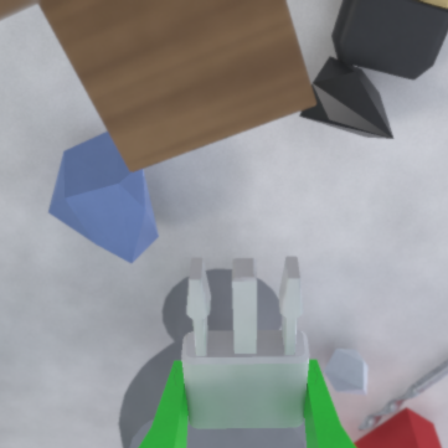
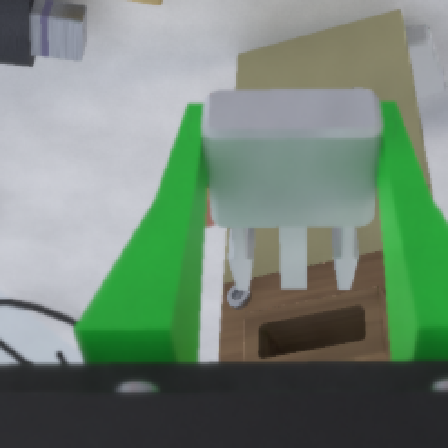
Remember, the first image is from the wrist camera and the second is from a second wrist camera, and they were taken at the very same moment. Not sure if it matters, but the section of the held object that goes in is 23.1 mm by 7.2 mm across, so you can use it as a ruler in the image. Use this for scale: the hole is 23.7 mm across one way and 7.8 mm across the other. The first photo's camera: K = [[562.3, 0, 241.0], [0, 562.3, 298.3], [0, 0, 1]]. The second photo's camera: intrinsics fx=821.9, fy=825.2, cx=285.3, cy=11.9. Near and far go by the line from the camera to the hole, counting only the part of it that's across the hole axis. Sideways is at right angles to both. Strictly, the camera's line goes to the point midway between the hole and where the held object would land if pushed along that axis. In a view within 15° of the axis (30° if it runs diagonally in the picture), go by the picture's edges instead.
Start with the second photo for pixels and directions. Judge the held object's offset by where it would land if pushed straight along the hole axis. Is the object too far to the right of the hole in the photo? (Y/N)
Y
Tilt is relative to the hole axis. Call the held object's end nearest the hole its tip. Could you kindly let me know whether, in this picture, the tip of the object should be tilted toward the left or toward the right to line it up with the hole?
The tip should be tilted toward the right.
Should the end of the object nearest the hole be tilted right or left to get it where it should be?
right
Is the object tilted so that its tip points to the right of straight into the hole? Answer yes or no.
no
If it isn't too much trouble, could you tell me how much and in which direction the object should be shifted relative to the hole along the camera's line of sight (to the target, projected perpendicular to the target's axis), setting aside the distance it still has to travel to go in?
5.6 mm away from the camera
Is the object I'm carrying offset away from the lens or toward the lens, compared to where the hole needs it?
It's offset toward the lens.
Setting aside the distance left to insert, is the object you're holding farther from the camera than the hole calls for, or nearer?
Nearer
